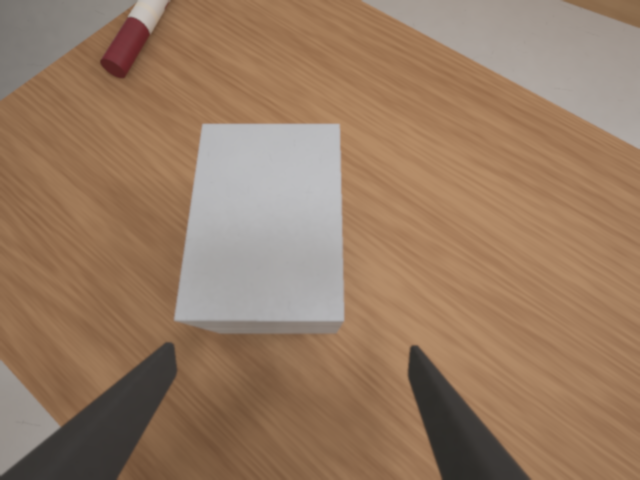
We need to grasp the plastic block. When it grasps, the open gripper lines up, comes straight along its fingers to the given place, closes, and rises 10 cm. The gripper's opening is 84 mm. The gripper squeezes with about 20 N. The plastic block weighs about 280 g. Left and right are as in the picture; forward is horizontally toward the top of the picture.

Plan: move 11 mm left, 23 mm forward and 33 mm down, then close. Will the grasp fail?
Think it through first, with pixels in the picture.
Open fingertips: (187, 307) and (362, 309)
Their height above the table: 21 mm
Way in: clear.
The fingers overlap it by 28 mm from their tips.
Width at the pads: 60 mm
Once gripped, the pads press on it head-on.
Weight: about 280 g
Center of mass: (275, 237)
The pads can hold that.
Answer: No

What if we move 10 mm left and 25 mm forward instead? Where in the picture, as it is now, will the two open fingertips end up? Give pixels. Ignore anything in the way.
(158, 290) and (375, 293)

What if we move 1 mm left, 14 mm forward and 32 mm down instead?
(206, 326) and (386, 328)
